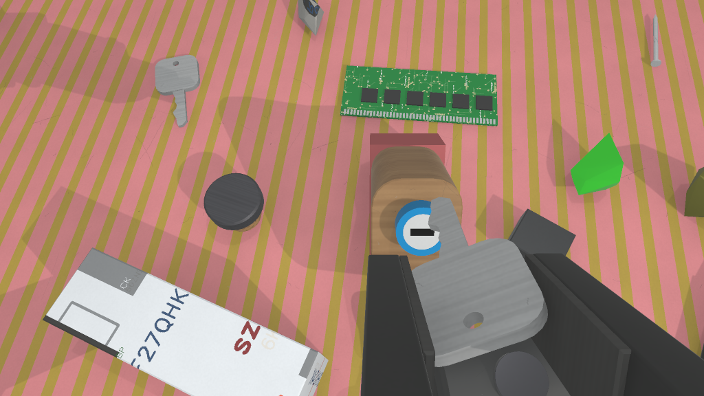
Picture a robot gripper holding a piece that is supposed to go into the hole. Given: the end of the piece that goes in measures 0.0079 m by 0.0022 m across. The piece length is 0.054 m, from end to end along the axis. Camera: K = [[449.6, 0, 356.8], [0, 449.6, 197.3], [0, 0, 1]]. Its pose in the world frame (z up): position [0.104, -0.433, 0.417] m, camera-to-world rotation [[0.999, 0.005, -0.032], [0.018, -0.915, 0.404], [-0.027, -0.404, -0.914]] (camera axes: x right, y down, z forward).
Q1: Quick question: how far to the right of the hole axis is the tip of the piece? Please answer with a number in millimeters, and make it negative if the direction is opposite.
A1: +7.2

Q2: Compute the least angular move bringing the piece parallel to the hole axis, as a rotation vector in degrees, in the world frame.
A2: [-9, -1, -1]
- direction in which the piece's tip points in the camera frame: [0.00, -0.49, 0.87]
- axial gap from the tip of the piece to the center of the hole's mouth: 26.6 mm
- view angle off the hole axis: 25°

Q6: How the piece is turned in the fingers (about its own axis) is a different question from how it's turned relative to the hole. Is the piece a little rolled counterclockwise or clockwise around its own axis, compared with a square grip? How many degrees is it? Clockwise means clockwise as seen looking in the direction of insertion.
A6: counterclockwise, 26°

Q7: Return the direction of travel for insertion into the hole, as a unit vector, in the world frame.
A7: [0.00, 0.69, -0.73]

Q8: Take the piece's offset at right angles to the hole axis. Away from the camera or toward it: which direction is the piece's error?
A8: Toward the camera.

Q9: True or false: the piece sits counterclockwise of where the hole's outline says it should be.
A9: True.

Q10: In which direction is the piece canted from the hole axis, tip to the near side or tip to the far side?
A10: near side

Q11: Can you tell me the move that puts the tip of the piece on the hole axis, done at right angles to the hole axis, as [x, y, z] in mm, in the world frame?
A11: [-0.4, -15.5, -14.7]

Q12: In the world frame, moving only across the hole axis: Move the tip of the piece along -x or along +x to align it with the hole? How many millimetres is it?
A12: -x, 0.4 mm
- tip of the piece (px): (436, 201)
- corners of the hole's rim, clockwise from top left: (410, 228), (434, 228), (434, 235), (410, 235)
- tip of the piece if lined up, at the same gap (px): (431, 267)
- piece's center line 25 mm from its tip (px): (453, 253)
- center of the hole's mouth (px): (422, 232)
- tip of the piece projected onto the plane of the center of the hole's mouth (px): (426, 174)
